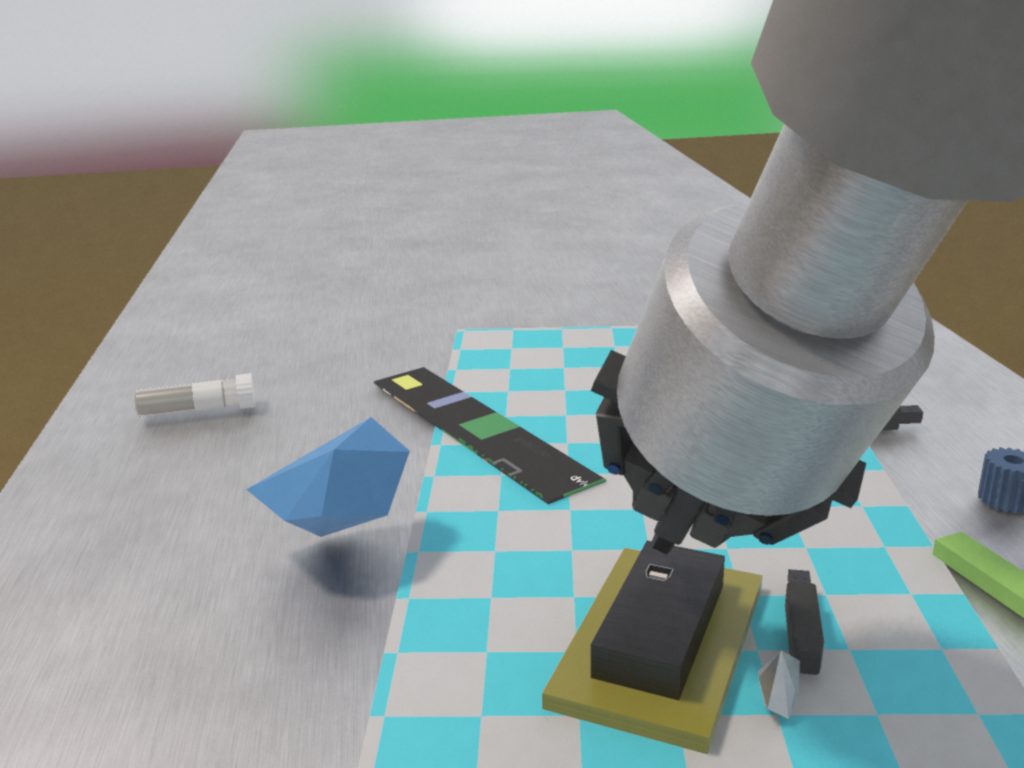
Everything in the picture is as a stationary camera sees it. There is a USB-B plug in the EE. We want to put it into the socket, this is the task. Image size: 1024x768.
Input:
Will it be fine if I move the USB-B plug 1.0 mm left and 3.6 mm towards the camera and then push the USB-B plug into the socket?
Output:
Not yet. Swing the USB-B plug's top 15 degrees left and 24 degrees away from the camera, pivoting on its bottom. Then make that move, and slide it straight in.
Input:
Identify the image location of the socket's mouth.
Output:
x=658, y=572
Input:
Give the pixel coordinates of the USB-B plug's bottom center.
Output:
x=662, y=544
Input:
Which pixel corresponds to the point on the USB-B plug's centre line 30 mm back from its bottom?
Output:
x=686, y=499
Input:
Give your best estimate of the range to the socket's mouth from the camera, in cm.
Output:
37.9 cm
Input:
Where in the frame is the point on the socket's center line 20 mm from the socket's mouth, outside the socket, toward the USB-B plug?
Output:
x=659, y=526
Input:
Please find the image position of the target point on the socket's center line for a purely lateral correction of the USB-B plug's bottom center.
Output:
x=659, y=549
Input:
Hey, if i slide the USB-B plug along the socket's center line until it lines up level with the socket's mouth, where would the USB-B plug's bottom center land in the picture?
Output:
x=661, y=567
